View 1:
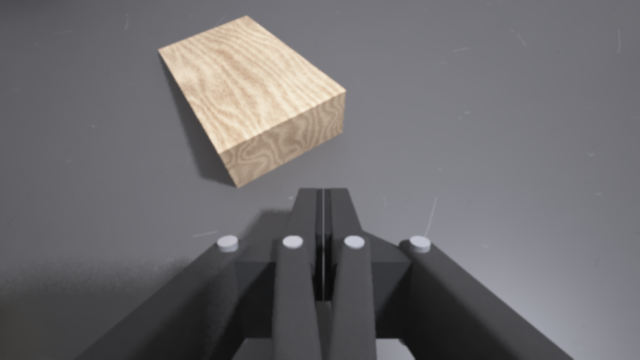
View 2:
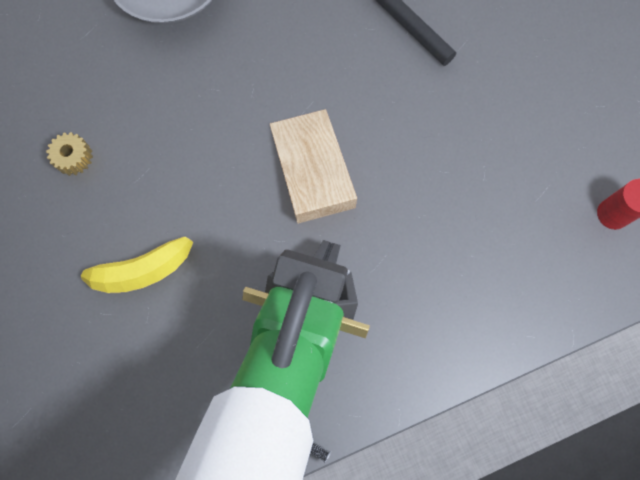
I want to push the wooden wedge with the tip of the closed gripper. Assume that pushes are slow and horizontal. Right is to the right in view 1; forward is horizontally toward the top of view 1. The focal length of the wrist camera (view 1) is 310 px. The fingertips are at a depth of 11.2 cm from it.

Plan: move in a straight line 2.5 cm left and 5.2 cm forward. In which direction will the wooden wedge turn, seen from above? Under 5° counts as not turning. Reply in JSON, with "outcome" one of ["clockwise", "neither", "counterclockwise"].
{"outcome": "neither"}
